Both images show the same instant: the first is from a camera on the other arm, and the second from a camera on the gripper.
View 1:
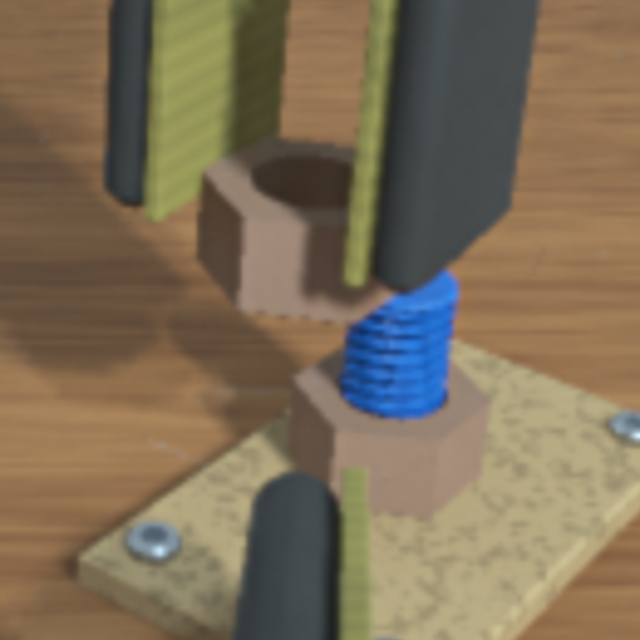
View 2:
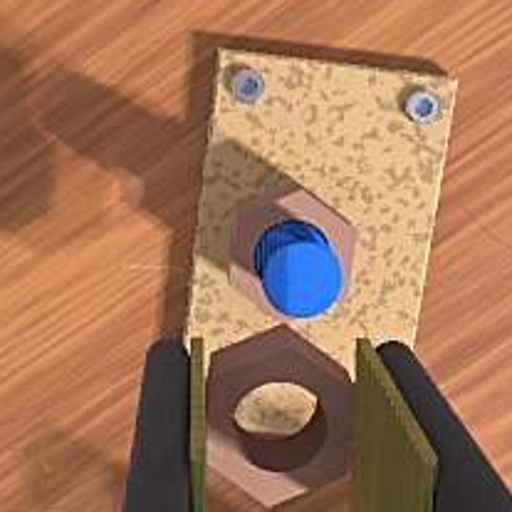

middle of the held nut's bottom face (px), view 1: [304, 273]
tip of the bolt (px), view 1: [405, 280]
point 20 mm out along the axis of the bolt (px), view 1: [424, 109]
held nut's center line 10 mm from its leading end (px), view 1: [312, 183]
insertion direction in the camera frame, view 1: [-0.09, 0.90, 0.43]
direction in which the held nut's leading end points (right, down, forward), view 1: [-0.09, 0.90, 0.43]
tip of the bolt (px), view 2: [302, 280]
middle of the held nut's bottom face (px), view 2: [272, 397]
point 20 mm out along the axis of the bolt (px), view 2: [321, 322]
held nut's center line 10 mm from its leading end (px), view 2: [279, 427]
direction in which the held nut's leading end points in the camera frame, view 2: [0.00, -0.17, 0.98]
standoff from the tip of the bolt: 0.60 cm
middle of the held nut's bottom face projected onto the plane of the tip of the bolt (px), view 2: [269, 381]
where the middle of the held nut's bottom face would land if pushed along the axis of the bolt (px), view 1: [300, 324]
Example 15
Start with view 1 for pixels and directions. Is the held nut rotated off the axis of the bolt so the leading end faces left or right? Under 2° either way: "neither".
neither
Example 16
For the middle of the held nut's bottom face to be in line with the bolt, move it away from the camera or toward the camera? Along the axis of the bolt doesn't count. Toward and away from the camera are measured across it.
away
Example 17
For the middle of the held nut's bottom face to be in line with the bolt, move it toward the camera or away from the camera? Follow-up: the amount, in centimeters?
1.21 cm away
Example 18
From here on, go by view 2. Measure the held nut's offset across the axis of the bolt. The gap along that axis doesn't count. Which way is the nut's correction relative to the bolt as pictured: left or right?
Right
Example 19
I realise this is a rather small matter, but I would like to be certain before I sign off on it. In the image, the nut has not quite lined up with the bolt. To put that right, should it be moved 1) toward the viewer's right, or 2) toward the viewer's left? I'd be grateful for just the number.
1
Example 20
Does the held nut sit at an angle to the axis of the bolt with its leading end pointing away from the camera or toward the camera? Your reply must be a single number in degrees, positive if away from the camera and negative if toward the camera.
-0.1
